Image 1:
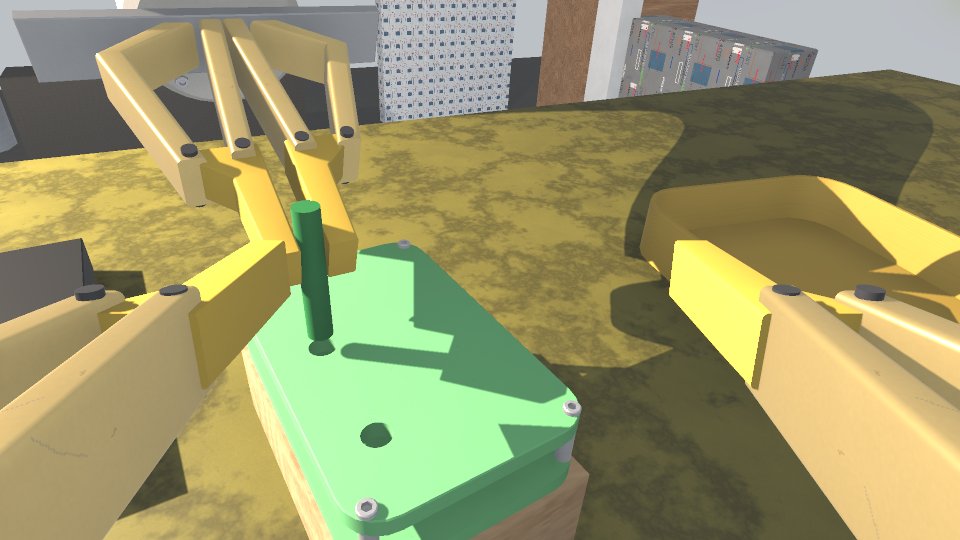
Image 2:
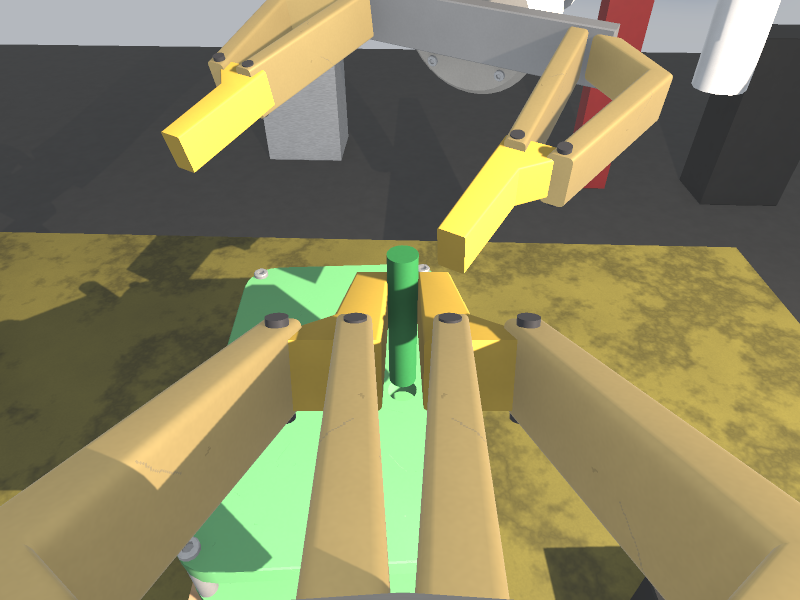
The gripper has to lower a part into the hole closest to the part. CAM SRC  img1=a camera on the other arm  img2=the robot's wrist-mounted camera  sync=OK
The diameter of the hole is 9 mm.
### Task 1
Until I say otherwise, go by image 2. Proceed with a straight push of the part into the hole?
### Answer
Yes. It's lined up and straight, so push it straight in.
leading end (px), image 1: (320, 333)
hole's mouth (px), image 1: (322, 347)
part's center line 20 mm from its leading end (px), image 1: (314, 281)
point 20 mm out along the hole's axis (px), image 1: (316, 296)
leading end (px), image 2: (402, 377)
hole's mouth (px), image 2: (402, 389)
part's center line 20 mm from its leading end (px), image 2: (402, 328)
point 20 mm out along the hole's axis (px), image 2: (402, 343)
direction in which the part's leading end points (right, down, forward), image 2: [0.00, 0.78, 0.63]
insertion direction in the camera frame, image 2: [0.00, 0.78, 0.63]
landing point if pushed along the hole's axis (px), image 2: (402, 389)
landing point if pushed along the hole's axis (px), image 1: (322, 347)
